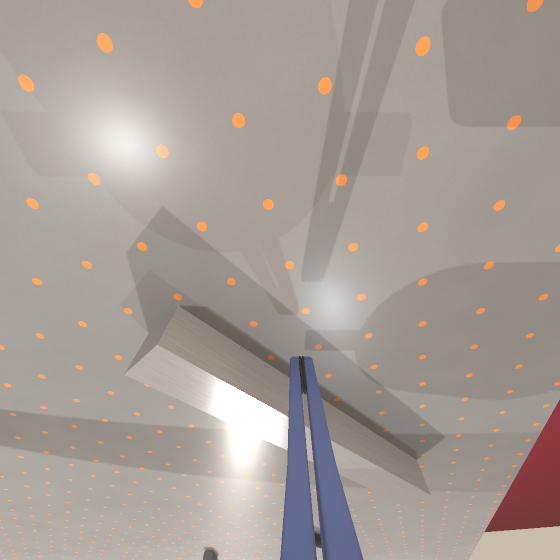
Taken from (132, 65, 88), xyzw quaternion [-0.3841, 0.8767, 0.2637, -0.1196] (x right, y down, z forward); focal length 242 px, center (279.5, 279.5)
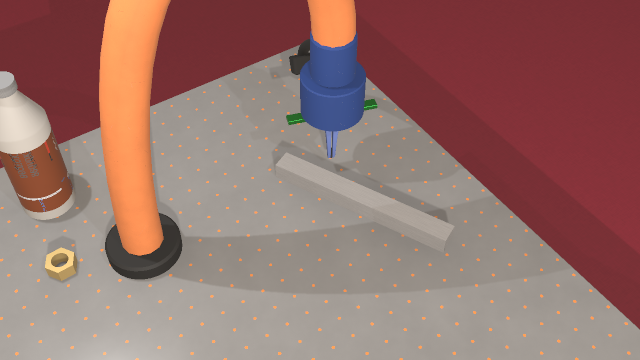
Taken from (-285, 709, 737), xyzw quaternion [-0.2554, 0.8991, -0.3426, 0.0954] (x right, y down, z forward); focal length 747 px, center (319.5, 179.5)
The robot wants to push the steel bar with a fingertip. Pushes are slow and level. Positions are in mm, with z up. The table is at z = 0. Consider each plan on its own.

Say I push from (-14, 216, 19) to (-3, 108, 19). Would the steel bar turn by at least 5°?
Yes.

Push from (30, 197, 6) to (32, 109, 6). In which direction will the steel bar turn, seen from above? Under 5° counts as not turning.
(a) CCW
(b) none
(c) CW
c

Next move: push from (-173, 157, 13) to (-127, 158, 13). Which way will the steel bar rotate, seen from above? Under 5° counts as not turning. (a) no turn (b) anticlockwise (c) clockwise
a

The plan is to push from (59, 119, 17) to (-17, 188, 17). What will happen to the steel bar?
It slides, and turns counterclockwise by about 20° (seen from above).

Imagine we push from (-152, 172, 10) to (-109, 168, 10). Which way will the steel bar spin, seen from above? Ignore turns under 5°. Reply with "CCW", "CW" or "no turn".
no turn

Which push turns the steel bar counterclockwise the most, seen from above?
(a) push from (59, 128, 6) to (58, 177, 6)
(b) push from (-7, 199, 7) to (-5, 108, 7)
(a)
